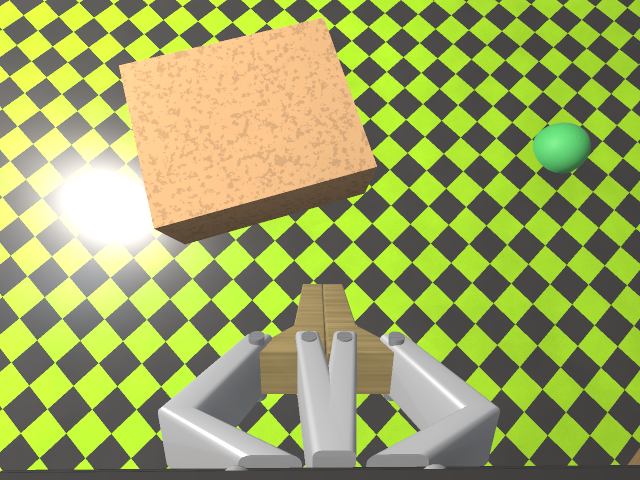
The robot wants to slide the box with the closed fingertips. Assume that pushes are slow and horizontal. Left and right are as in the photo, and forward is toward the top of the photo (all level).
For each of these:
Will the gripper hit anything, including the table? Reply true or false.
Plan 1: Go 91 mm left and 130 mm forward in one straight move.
false
